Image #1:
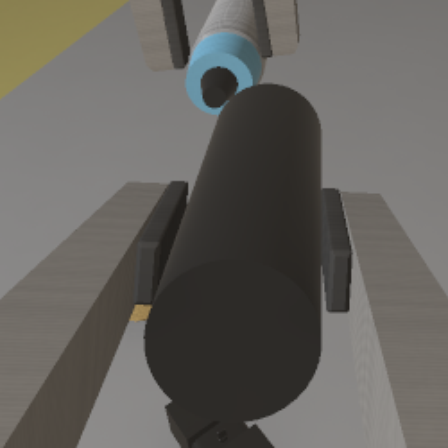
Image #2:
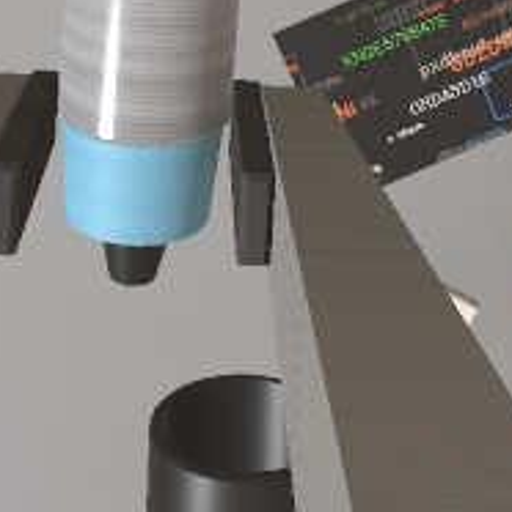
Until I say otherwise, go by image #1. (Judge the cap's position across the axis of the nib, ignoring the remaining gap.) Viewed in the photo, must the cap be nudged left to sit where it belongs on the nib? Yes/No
Yes

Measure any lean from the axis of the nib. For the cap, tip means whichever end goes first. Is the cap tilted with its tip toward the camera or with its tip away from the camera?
It's tilted 5° with its tip away from the camera.

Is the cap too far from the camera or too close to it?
Too close to the camera, by 3.3 mm.
